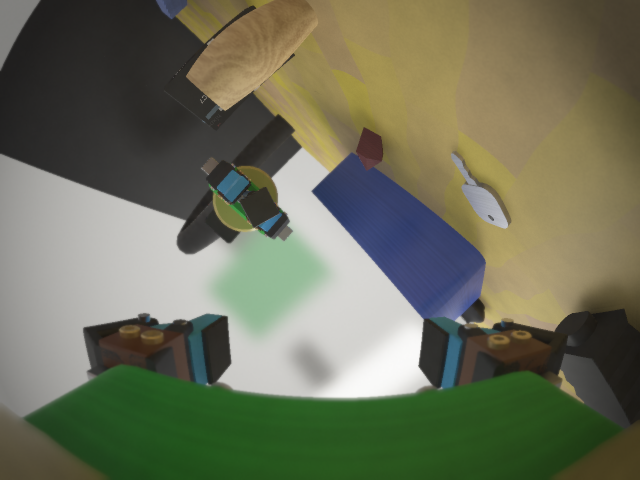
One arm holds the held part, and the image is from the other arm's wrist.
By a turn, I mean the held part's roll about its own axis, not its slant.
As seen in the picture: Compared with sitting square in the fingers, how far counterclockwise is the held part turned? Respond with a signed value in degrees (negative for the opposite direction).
-20.1
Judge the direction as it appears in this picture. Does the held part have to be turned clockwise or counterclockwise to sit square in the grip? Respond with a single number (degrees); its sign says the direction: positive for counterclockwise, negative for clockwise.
20.1
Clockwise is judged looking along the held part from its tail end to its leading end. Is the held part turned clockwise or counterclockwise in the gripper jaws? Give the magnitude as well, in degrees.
counterclockwise, 20.1 degrees
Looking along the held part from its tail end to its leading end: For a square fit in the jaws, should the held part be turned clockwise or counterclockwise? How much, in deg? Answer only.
clockwise, 20.1 degrees
